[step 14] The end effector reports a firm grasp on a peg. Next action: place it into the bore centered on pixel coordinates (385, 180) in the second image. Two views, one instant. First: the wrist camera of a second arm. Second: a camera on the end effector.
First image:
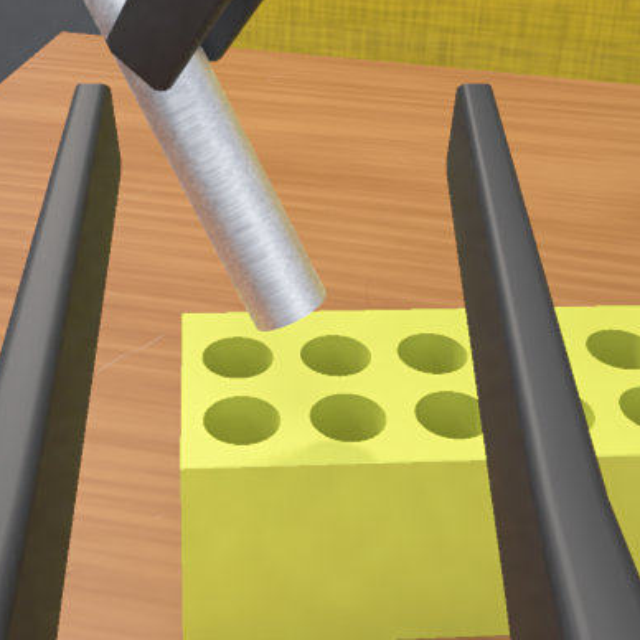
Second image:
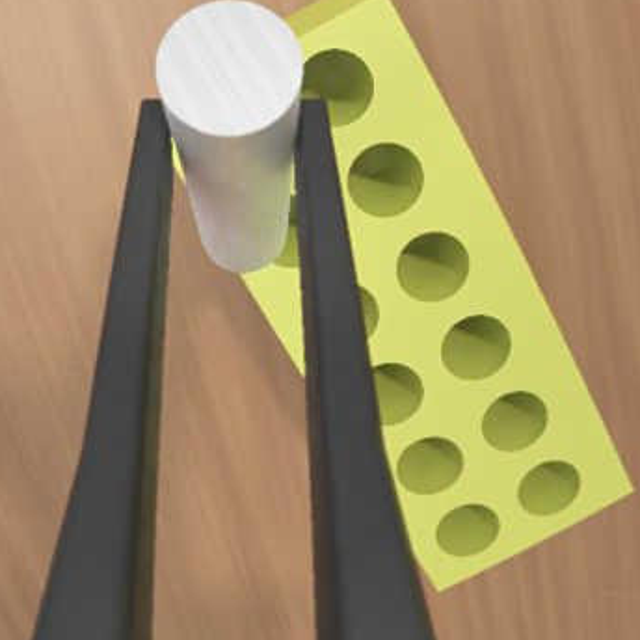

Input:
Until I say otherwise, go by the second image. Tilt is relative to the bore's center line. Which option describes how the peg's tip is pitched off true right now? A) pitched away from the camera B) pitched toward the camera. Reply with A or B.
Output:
A
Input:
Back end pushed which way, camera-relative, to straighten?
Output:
Away from the camera.
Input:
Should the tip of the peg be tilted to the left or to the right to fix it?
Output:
The tip should be tilted to the right.
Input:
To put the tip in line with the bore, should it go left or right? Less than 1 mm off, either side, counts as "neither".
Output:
right
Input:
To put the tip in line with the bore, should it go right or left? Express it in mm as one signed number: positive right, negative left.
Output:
34.7
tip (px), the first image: (291, 309)
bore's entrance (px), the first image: (335, 355)
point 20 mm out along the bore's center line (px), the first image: (339, 292)
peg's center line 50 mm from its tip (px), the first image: (193, 121)
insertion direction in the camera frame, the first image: [-0.03, 0.91, 0.41]
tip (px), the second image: (243, 230)
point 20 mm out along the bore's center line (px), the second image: (397, 202)
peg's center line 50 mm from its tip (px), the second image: (237, 162)
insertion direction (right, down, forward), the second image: [0.01, -0.22, 0.97]
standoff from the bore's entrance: 35.2 mm
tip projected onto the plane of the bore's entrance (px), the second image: (244, 188)
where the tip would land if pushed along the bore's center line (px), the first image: (286, 431)
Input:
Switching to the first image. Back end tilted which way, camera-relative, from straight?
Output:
Away from the camera.
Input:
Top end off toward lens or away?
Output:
away
